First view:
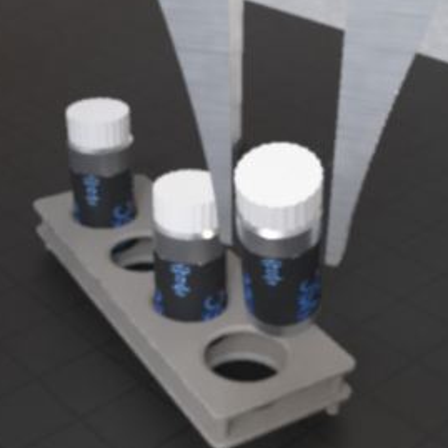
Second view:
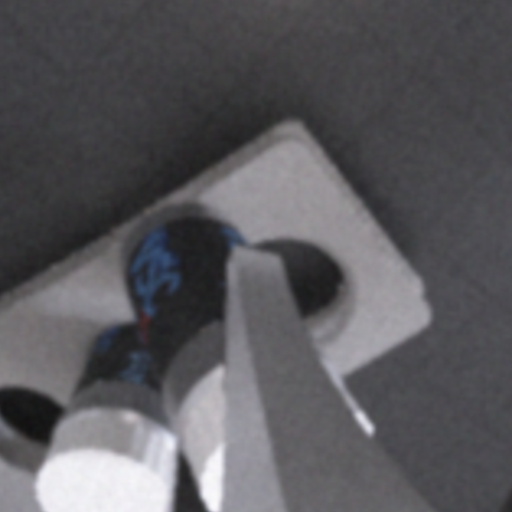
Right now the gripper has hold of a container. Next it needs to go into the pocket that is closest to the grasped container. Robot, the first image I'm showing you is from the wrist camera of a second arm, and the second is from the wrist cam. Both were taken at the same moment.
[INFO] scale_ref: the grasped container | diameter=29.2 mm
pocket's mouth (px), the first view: [245, 352]
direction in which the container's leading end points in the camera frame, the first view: [0.12, 0.54, 0.83]
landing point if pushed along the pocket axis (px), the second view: [183, 247]
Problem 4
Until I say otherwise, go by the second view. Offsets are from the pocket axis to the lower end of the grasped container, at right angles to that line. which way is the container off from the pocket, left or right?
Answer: left
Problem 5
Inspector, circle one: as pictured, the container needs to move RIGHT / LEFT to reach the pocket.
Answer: Right
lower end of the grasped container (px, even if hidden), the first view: [282, 308]
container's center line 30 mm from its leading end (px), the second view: [214, 323]
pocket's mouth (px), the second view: [283, 298]
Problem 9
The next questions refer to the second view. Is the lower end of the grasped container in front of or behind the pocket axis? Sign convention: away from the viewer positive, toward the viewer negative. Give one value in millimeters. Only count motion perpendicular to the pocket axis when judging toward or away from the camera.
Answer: -9.7
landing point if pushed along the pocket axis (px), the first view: [282, 318]
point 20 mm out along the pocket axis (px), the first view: [247, 309]
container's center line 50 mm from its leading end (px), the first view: [279, 225]
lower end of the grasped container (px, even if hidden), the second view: [180, 255]
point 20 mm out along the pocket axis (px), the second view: [282, 339]
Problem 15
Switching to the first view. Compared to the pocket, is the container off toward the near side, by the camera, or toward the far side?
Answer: Toward the far side, 23.5 mm.
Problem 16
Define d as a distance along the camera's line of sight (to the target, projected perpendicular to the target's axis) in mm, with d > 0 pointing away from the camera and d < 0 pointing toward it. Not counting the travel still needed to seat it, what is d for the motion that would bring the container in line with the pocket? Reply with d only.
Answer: -23.5
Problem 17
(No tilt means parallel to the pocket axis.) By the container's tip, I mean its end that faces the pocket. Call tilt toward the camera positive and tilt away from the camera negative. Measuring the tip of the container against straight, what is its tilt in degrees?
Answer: -20°
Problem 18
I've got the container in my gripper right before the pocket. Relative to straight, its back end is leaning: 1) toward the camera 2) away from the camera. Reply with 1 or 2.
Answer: 1
